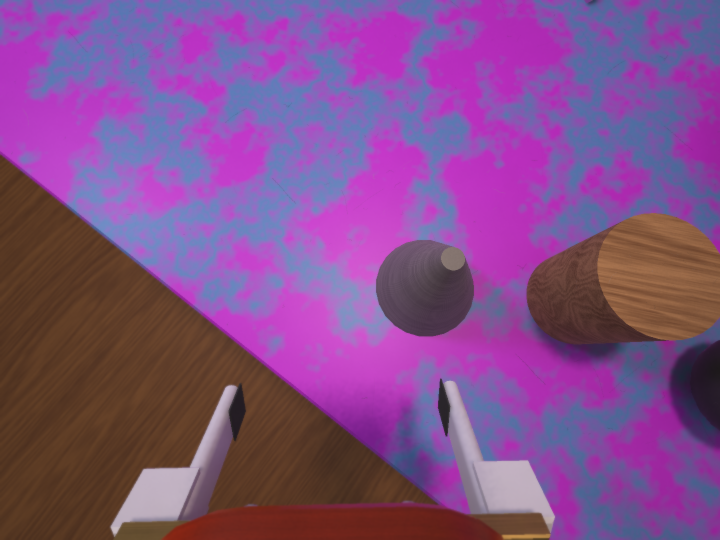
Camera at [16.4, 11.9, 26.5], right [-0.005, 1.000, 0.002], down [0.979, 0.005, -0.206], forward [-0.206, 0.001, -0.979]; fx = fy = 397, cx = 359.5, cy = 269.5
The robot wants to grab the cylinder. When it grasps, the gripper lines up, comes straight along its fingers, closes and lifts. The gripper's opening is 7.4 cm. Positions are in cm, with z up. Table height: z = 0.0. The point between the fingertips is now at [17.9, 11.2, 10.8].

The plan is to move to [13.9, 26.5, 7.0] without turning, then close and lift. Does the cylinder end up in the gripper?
Yes.

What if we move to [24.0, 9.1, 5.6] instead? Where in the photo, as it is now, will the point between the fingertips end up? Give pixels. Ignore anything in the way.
[299, 515]

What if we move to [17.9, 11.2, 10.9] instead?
[341, 395]

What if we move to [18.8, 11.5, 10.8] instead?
[348, 418]

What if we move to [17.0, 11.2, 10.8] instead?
[341, 370]
